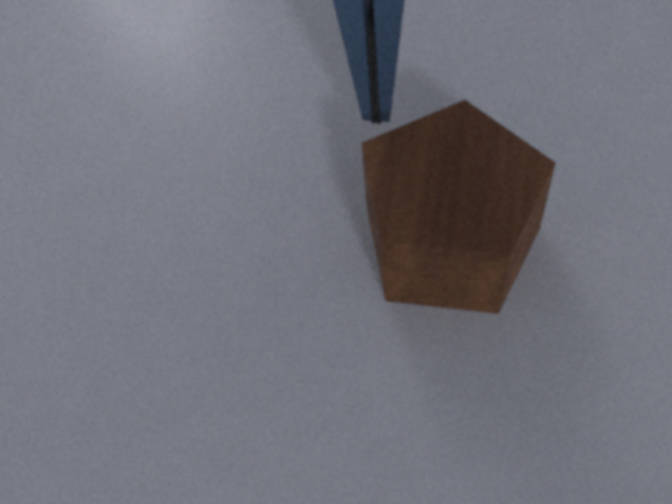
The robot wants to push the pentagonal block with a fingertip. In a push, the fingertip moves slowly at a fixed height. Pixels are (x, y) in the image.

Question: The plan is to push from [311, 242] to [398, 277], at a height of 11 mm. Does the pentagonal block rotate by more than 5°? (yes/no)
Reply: yes

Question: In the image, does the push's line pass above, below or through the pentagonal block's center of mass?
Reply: Below it

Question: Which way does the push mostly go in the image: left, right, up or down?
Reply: right
